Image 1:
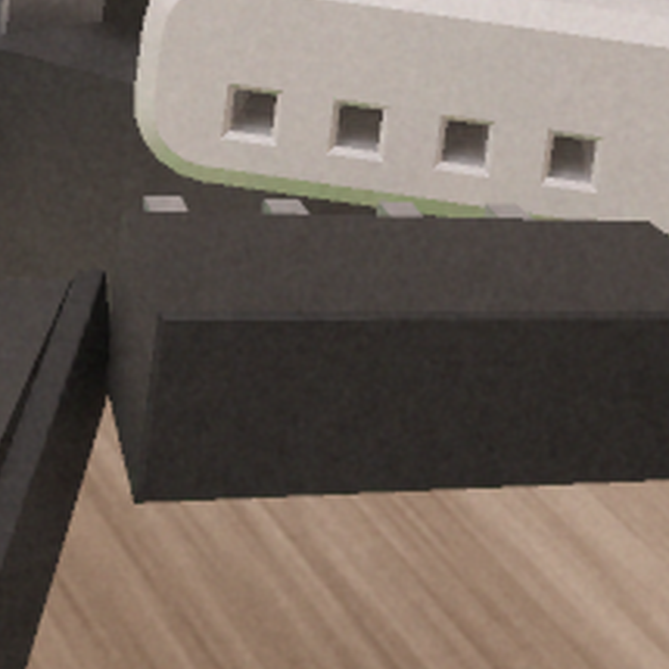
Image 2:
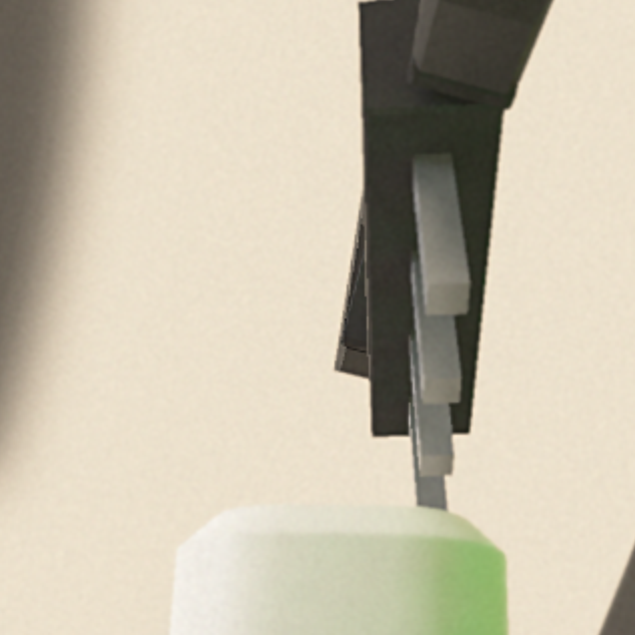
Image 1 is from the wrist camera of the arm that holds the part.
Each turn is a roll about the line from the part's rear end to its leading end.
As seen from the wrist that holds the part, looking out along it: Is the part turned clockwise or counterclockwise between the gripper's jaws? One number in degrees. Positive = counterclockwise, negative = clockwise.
-9
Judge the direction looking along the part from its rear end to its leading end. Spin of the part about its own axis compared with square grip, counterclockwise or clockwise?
Clockwise
